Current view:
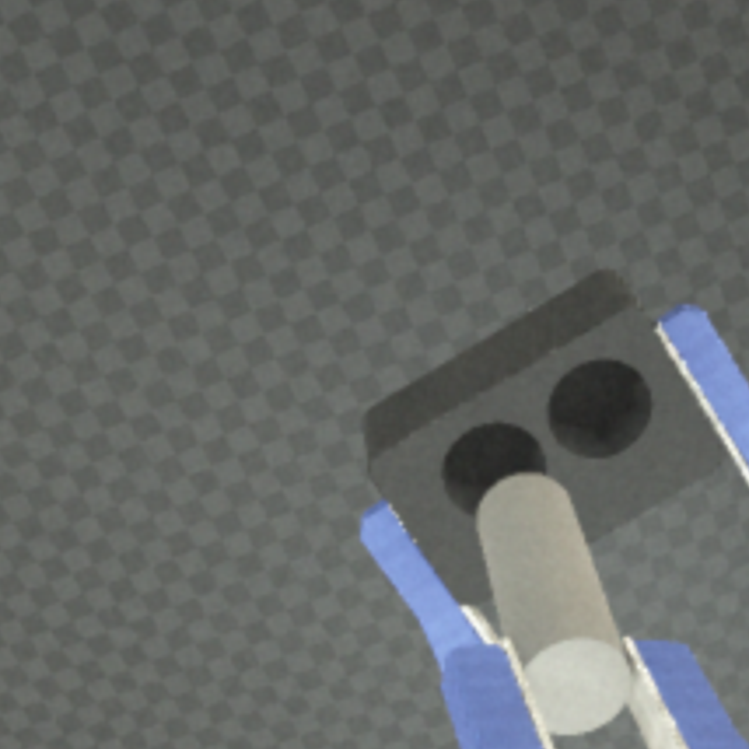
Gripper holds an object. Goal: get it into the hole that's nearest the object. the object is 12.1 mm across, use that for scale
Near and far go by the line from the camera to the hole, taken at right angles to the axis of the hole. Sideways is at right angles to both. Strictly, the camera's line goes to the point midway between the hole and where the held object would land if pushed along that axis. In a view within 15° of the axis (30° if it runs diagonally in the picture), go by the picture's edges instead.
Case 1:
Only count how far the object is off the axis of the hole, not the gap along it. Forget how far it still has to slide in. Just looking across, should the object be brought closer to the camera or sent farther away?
farther away

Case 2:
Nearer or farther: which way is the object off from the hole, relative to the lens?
Nearer

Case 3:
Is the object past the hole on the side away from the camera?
No

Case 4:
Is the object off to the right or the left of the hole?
It's off to the right.

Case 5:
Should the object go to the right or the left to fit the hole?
It should go to the left.

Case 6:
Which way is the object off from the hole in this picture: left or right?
right
